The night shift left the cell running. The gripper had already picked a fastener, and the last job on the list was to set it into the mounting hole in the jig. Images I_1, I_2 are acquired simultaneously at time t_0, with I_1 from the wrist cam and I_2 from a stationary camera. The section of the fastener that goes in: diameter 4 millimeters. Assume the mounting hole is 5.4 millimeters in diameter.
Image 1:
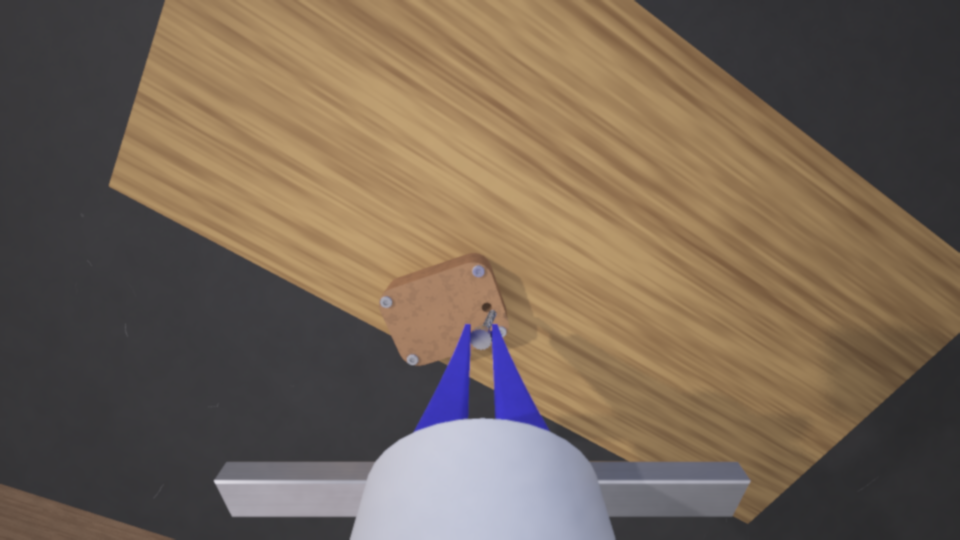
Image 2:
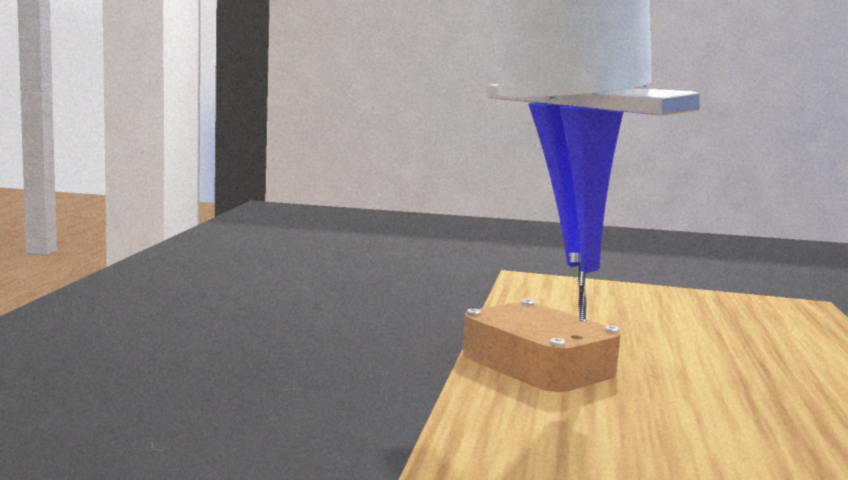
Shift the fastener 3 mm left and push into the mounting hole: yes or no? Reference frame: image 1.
No. Tilt the fastener's tail end 13 deg right, pivoting on its tip. Then make that move, and slide it straight in.

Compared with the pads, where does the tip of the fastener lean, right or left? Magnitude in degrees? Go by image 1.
right, 13 deg
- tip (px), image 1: [492, 313]
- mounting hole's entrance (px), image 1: [486, 307]
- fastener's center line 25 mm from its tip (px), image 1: [481, 336]
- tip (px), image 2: [582, 321]
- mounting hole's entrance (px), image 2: [577, 337]
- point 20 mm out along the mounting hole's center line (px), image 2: [581, 290]
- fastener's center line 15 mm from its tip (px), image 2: [582, 284]
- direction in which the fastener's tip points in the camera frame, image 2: [0.02, 1.00, -0.02]
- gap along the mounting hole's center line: 8 mm
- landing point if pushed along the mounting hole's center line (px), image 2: [580, 339]
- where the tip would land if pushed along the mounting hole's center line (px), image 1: [492, 307]

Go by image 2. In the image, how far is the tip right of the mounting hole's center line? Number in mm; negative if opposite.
2

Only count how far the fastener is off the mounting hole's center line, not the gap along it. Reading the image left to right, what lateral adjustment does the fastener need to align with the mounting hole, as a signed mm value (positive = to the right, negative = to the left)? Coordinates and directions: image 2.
-2 mm
